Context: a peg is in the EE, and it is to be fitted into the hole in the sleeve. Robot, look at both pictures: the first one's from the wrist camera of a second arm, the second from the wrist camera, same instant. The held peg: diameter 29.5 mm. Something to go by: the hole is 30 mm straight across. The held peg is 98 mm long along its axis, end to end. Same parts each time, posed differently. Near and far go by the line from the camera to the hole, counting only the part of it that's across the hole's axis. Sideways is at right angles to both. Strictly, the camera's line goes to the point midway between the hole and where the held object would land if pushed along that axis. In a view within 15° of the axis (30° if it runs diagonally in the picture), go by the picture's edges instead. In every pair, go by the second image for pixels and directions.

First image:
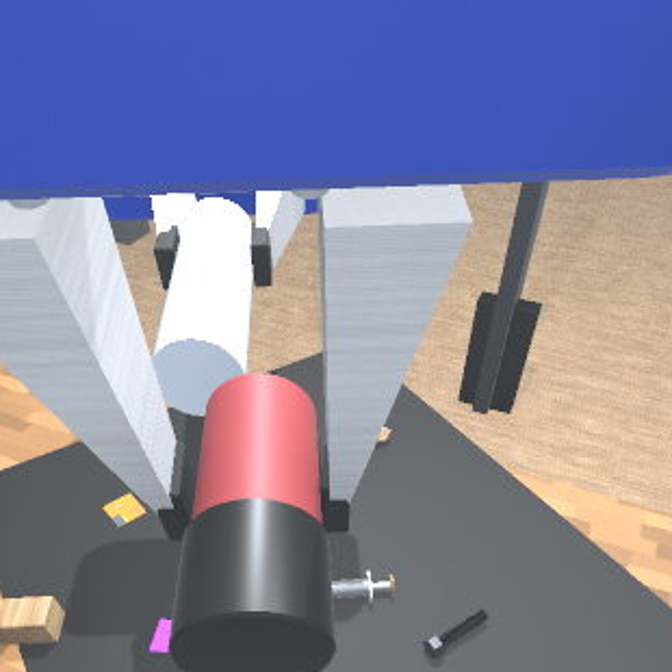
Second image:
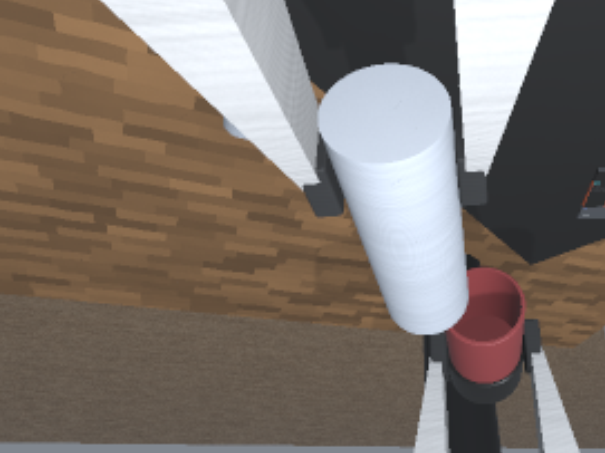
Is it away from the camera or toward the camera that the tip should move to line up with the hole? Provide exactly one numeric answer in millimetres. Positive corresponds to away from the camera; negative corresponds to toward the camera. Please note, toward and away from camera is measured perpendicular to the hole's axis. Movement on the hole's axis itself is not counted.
1
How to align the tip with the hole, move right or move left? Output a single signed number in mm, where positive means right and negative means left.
20
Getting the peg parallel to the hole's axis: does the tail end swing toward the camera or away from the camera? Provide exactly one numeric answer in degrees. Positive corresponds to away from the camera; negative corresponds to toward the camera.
0
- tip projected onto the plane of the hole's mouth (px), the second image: (432,314)

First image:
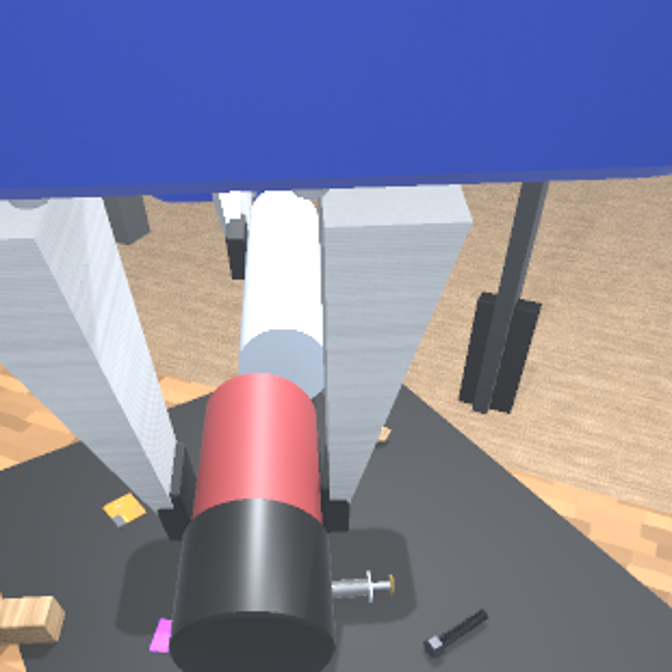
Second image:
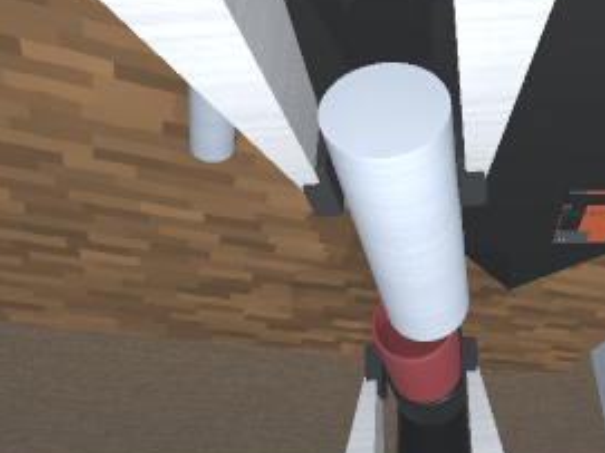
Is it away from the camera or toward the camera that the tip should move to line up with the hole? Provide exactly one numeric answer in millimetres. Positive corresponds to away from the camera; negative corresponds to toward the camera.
4
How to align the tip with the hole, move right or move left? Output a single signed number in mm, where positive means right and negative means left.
-7
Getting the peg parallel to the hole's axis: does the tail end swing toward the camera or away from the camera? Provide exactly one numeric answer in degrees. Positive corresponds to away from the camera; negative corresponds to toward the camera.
1
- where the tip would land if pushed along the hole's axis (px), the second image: (432,325)

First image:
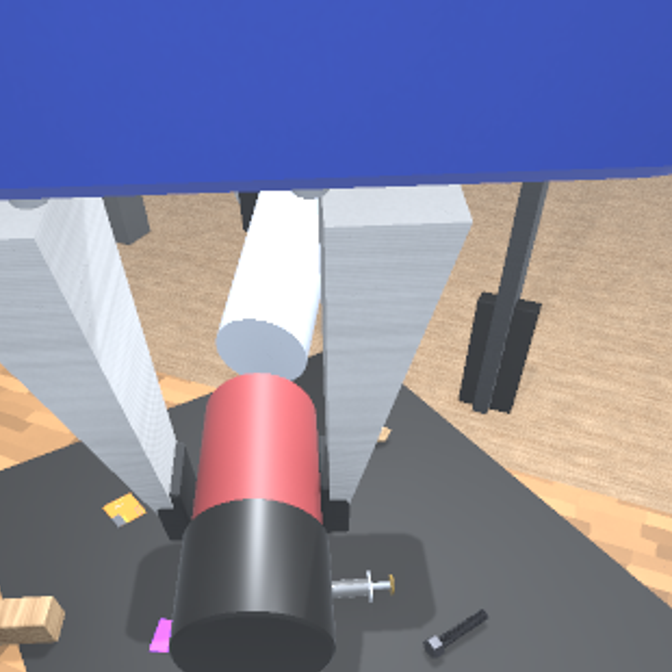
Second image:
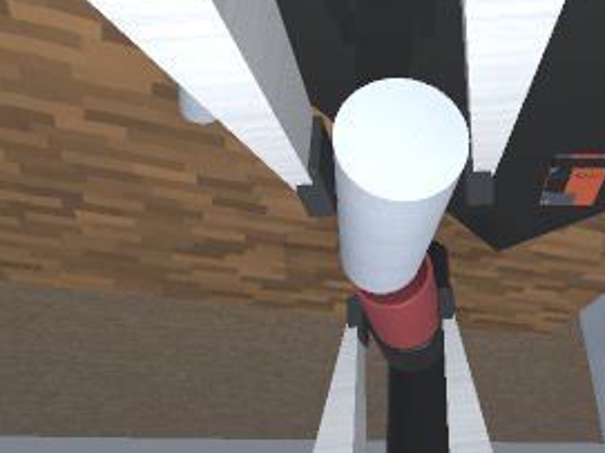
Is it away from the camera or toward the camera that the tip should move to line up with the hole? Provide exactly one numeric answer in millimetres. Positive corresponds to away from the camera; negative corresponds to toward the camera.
5
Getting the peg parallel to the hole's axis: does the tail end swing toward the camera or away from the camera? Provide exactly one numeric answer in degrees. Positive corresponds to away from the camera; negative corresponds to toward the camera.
17
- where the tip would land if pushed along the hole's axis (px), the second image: (391,282)

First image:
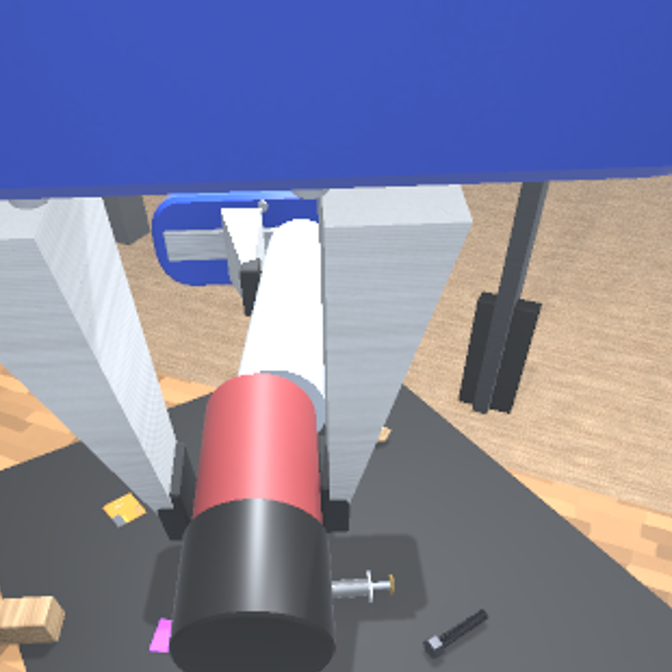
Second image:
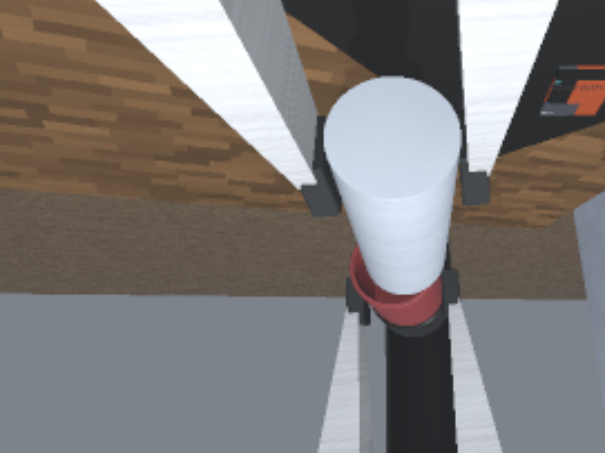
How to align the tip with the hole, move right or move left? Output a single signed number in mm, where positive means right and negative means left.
-5
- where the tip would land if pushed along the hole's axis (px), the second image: (407,259)

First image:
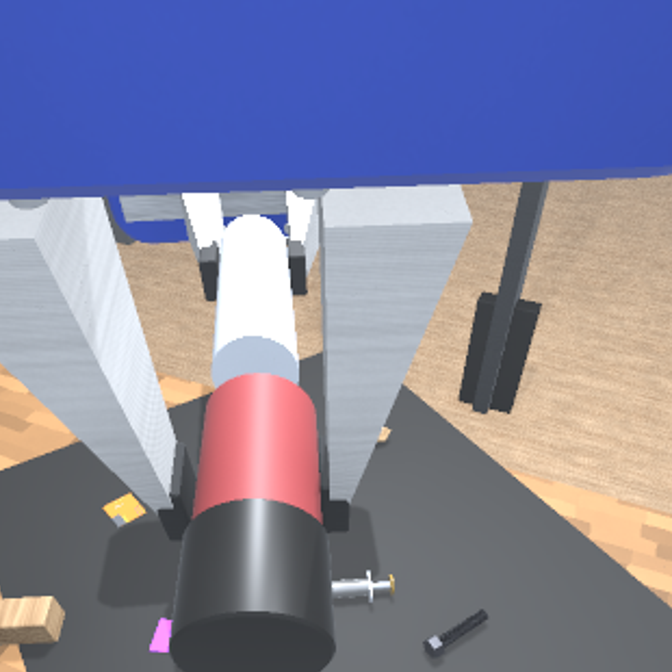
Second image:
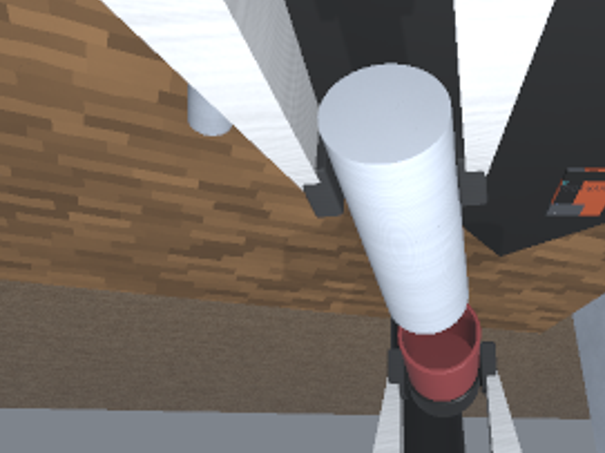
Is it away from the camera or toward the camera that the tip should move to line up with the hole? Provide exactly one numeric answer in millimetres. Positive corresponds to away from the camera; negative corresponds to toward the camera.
-5
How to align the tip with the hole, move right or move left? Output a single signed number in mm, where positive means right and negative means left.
3
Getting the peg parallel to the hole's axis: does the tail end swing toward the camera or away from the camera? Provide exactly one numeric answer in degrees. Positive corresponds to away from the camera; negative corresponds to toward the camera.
-3
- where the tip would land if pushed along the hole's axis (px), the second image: (431,320)

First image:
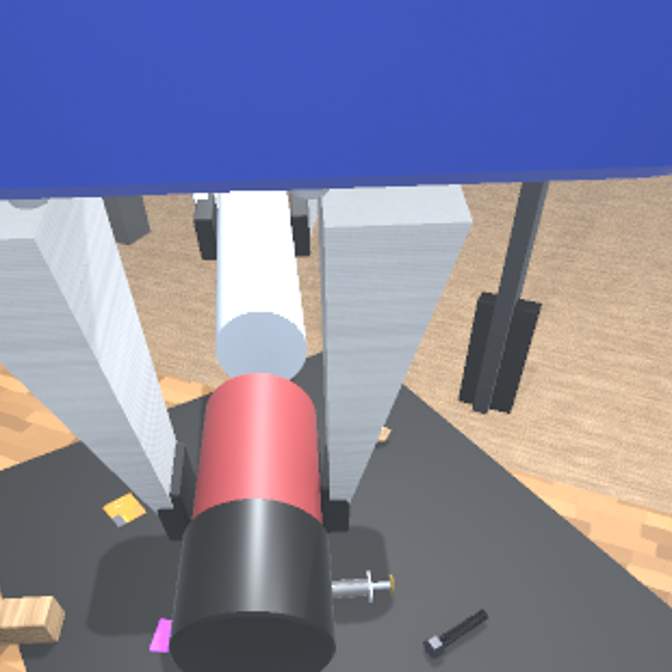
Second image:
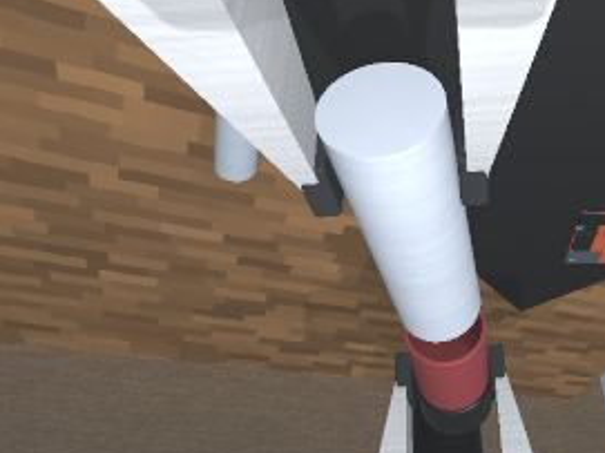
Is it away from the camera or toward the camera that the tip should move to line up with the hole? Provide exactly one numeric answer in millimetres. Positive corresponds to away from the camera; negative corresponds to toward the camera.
5
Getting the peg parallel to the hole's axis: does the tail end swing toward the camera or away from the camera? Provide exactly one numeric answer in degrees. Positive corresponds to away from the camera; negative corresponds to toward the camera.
3
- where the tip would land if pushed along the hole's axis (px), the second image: (445,337)
